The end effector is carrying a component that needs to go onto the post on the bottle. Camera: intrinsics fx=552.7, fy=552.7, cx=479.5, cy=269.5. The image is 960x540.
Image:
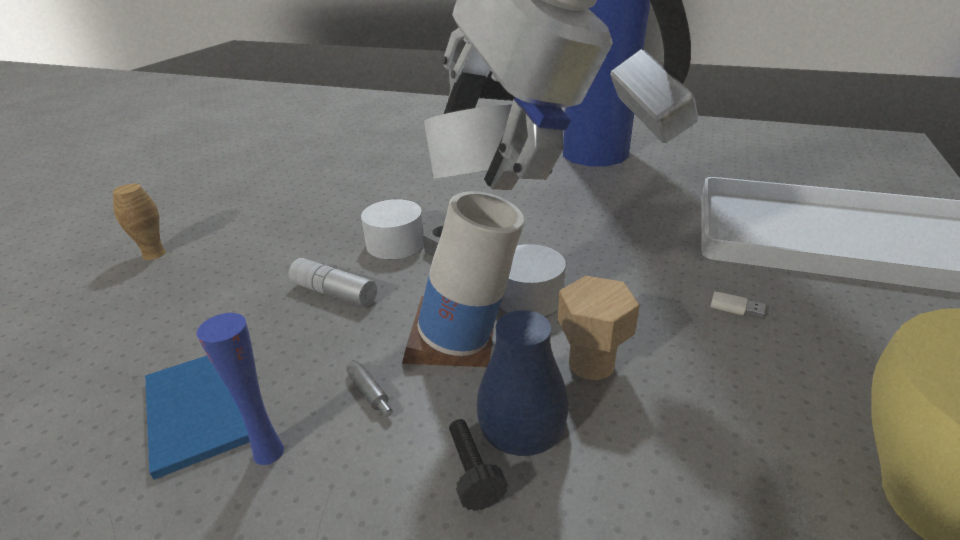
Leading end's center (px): x=479, y=171
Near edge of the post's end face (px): x=483, y=228
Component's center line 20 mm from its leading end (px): x=474, y=134
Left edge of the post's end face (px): x=451, y=200
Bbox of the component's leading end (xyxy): [433, 164, 525, 179]
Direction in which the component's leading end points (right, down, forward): [0.16, 0.97, 0.18]
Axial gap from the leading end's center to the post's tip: 25 mm
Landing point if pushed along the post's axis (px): x=469, y=210
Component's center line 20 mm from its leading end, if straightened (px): x=489, y=137
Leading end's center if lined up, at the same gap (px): x=498, y=171
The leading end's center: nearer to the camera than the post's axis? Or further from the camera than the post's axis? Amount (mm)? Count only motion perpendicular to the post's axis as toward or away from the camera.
7 mm nearer
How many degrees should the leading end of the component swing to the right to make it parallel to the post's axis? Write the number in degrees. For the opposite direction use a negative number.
-24
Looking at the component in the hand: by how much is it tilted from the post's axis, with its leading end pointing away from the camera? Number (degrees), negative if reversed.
-23
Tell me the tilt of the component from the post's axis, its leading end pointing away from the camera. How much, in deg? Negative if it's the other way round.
-23
